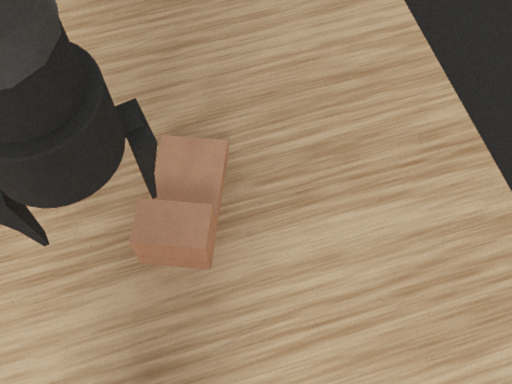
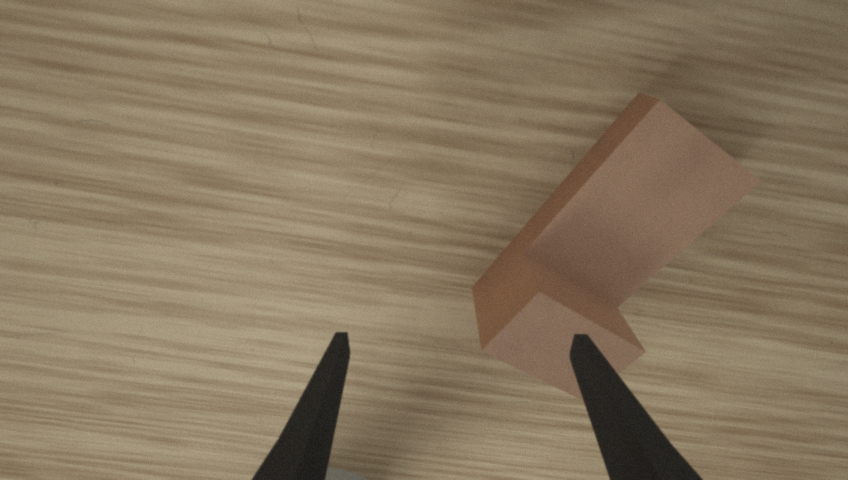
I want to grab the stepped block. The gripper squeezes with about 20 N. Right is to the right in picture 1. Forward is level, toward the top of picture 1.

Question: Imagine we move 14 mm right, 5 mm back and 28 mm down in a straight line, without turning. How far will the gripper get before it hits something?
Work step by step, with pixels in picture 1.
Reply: Path of the gripper's tip: [99, 215] to [125, 235]
Height above the table: 63 mm to 36 mm
After 21 mm, a finger hits the stepped block at [166, 200].
Answer: About 21 mm
